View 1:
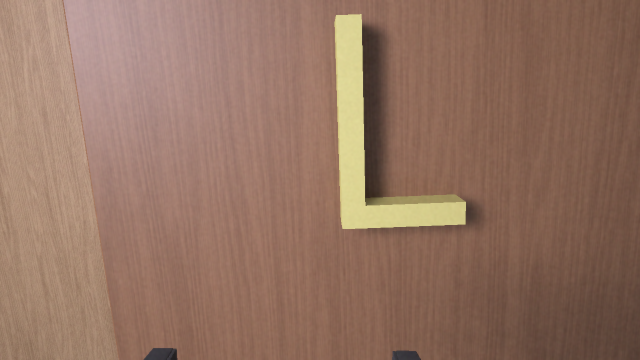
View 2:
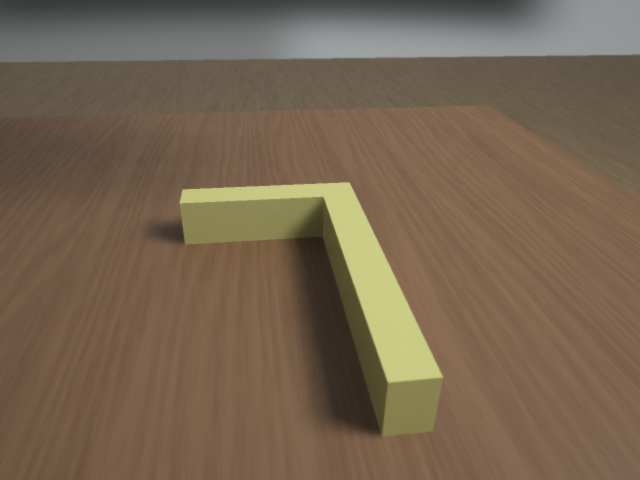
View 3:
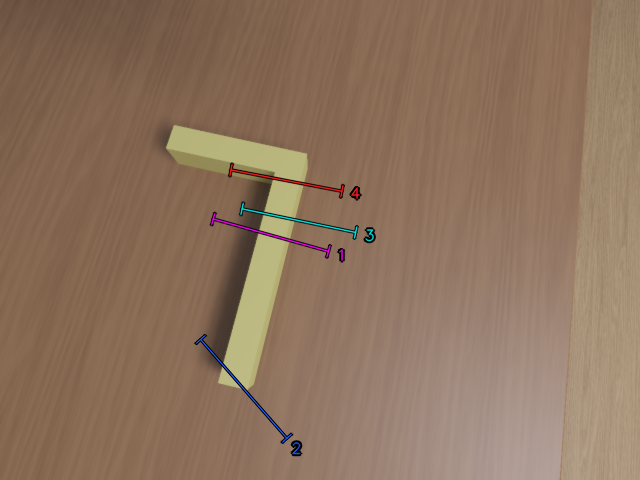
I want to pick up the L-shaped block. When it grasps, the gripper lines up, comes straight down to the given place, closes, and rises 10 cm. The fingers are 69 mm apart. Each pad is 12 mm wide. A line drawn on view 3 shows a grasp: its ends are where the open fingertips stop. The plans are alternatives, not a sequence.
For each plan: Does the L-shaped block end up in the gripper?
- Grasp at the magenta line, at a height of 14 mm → Yes
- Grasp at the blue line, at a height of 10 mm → No
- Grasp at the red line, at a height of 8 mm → No
